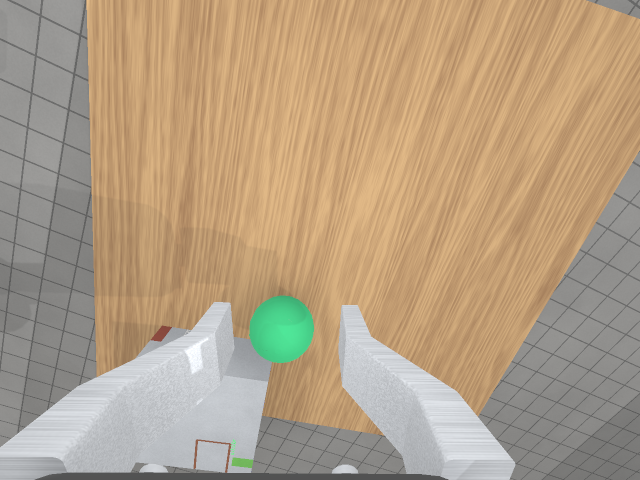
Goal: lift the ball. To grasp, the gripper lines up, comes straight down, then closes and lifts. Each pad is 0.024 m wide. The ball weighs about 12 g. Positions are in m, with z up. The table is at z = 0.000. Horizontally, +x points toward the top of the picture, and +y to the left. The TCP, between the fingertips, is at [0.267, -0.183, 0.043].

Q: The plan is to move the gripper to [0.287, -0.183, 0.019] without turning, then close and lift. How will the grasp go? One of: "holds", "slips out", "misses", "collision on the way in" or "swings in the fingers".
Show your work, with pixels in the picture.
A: Open fingertips: [241, 260] and [336, 262]
Their height above the table: 0.019 m
Way in: clear.
Between the pads: nothing. They close 0.011 m to the side of it.
Answer: misses
